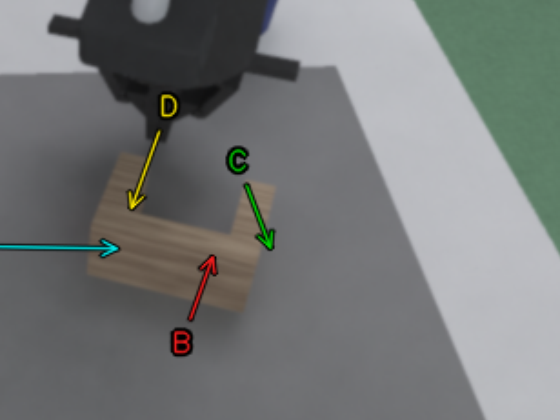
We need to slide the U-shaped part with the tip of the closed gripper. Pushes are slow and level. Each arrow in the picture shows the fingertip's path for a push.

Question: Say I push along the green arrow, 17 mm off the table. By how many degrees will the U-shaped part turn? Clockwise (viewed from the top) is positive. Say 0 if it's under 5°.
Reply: 34
